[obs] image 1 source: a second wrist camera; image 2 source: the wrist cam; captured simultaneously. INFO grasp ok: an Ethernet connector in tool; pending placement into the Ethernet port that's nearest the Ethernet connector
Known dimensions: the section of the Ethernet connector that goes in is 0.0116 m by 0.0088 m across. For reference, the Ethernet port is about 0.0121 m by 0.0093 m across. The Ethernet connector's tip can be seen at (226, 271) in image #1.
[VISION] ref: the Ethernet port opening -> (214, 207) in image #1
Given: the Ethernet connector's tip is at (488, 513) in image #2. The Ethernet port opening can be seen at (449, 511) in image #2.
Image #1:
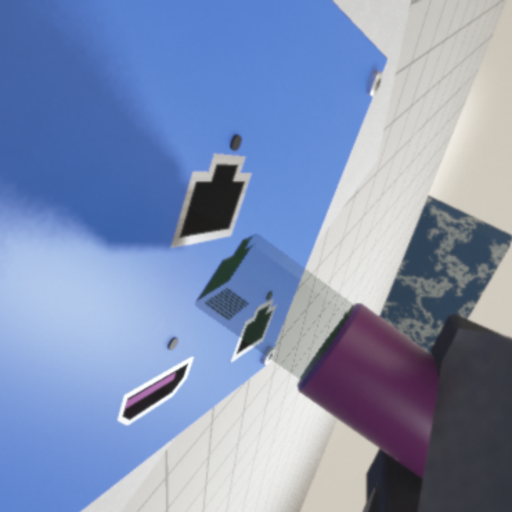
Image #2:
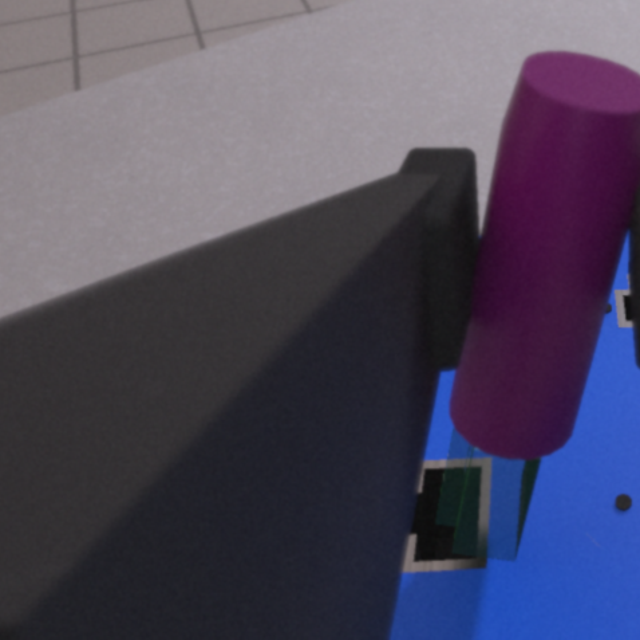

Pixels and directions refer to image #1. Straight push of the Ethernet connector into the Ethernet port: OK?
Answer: No. Swing the Ethernet connector's rear end 9° toward the top of the picture and 12° nearer to the camera, pivoting on its tip. Twist it 3° anticlockwise, as seen from its rear end. Shift the Ethernet connector 6 mm toward the top of the picture and 3 mm further from the camera. Then guide it straight in.
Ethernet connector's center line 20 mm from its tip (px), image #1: (358, 366)
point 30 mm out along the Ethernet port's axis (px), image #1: (425, 313)
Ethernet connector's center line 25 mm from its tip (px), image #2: (530, 332)
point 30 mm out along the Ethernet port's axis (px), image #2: (420, 331)
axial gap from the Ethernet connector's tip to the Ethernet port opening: 6 mm
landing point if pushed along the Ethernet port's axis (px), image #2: (492, 546)
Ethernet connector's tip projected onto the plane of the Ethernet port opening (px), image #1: (182, 248)
